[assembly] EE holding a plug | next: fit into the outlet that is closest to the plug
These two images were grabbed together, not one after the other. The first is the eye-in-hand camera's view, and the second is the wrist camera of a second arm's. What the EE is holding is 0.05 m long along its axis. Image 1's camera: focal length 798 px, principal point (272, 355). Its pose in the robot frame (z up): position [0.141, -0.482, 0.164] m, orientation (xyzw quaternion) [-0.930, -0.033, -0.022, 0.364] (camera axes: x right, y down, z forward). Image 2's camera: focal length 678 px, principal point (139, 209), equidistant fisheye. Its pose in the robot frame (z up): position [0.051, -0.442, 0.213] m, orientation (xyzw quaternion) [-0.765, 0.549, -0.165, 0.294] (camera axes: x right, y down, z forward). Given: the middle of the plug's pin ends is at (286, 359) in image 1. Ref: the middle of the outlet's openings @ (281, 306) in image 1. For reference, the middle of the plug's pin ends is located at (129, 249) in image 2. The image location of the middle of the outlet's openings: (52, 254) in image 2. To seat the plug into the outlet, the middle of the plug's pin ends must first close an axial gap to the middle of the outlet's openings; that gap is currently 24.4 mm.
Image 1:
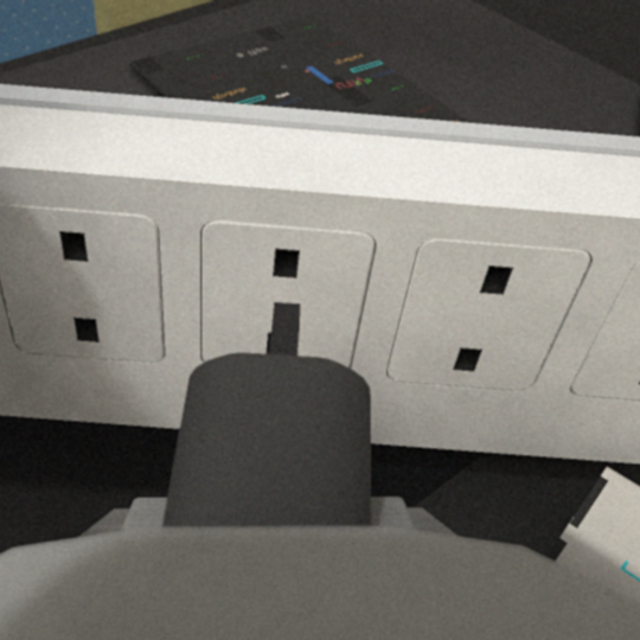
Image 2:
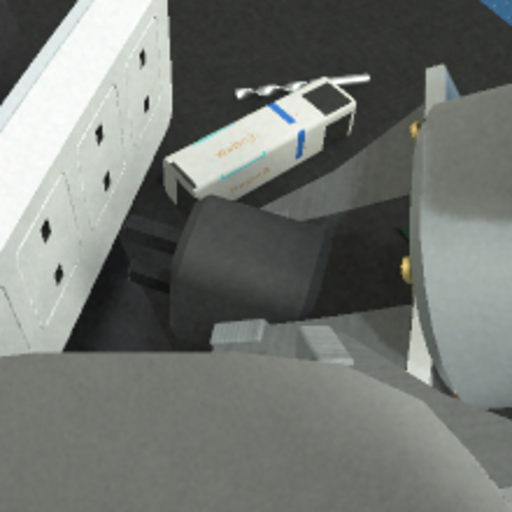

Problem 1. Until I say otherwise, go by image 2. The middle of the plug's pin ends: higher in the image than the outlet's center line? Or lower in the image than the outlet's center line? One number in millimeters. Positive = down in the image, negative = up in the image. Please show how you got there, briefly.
Tip at (129, 249), outlet at (52, 254)
Gap along the axis ≈ 24.4 mm
Pushed straight in, it lands at (47, 227)
Its miss has a component of 23.9 px up in the image
Scale that way ≈ 3.53 px/mm
Offset = 23.9 / 3.53 = 6.8 mm
So: -6.8

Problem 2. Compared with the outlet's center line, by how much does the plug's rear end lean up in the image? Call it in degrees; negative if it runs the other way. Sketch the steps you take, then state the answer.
Tip at (129, 249)
30 mm back along its center line: (236, 284)
If it were straight, that would be at (238, 276)
The difference has a component of 7.2 px down in the image
At about 3.89 px/mm, that's 7.2 / 3.89 = 1.9 mm
Its rear end leans asin(1.9 / 30) = 4° that way, so its tip points up in the image
So: -4

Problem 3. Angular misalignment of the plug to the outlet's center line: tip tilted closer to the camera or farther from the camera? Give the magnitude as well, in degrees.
Closer, 3°

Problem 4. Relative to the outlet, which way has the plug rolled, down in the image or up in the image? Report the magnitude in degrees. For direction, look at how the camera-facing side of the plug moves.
Down, 4°

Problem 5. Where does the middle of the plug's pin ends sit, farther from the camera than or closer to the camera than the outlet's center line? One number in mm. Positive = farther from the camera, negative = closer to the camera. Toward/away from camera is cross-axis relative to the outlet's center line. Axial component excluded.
-9.2

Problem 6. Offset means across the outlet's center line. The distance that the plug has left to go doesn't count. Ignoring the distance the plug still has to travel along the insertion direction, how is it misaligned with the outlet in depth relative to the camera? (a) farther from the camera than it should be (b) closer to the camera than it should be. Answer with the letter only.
b

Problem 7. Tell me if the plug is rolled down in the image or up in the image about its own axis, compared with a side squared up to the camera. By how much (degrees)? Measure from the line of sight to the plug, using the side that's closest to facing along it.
Up, 29°
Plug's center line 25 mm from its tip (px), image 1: (274, 493)
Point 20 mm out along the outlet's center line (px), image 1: (277, 383)
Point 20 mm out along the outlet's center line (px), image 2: (116, 271)
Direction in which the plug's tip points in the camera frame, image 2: [-0.93, -0.29, 0.23]
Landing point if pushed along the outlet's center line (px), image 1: (290, 262)

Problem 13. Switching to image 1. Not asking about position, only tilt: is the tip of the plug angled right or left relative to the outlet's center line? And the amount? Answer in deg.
Right, 2°

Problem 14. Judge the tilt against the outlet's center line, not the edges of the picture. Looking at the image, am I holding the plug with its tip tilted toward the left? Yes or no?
No
